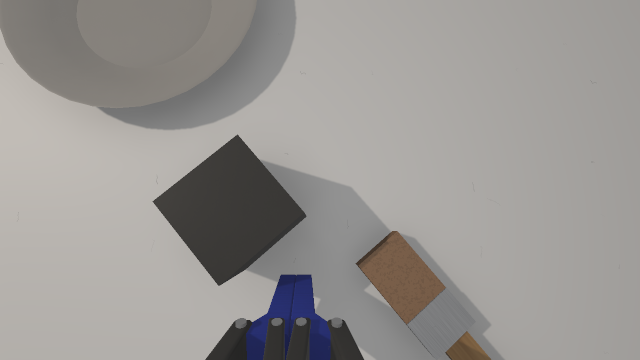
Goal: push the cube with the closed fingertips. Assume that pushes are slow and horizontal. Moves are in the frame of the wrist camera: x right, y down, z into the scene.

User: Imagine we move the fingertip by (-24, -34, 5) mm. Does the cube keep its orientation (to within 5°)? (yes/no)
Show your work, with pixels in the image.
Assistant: The push goes from (296, 291) to (258, 232).
In the image, it goes mostly up.
The center of mass is at (241, 210).
The push's line passes through the center of mass.
Pushing up, through the center of mass, slides it with almost no turn.
Answer: yes

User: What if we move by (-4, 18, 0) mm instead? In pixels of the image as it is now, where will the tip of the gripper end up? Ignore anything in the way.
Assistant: (288, 322)
